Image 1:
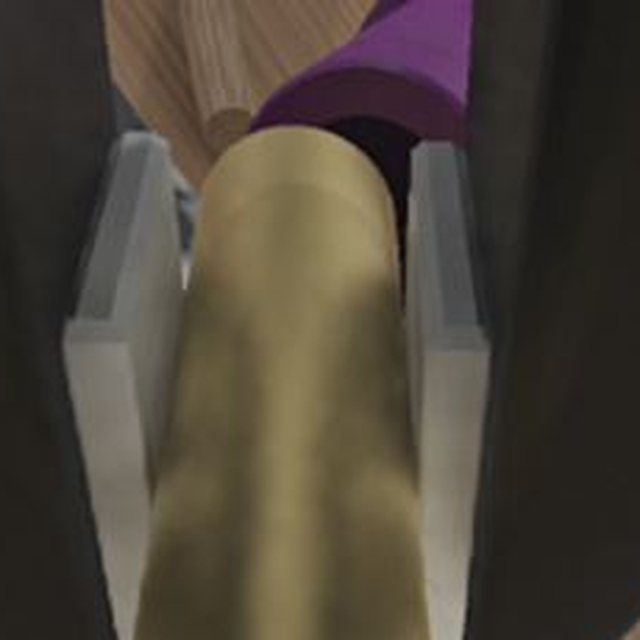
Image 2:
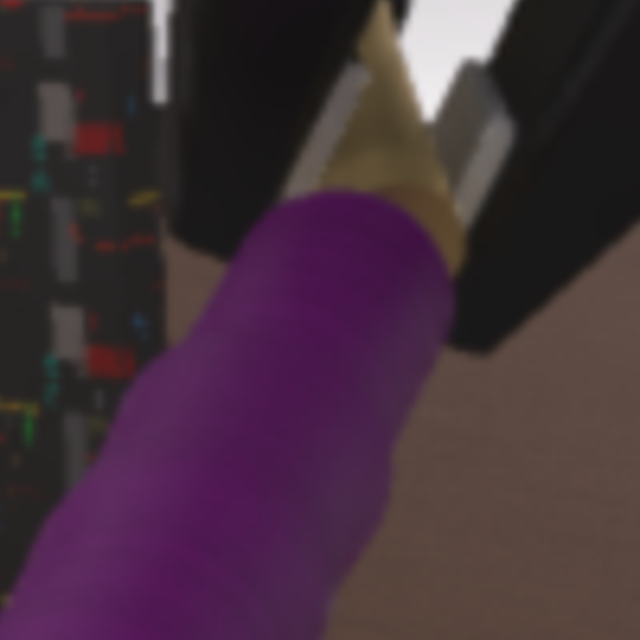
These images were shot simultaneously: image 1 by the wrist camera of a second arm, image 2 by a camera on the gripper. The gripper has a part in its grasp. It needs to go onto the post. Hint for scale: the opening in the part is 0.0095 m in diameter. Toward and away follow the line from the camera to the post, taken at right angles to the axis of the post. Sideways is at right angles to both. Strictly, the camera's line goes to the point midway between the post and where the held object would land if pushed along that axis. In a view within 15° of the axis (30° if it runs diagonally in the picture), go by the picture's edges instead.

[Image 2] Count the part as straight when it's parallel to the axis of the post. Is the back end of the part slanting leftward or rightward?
It slants leftward.
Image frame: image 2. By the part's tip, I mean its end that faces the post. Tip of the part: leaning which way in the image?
Right
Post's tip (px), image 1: (297, 224)
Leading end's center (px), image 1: (368, 218)
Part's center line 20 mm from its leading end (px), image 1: (457, 121)
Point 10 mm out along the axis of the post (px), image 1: (300, 131)
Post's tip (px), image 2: (395, 249)
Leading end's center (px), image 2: (342, 297)
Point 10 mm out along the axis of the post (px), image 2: (415, 316)
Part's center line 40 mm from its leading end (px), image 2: (173, 606)
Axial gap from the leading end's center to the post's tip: 5 mm
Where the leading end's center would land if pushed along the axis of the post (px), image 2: (333, 262)
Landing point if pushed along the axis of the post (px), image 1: (371, 271)
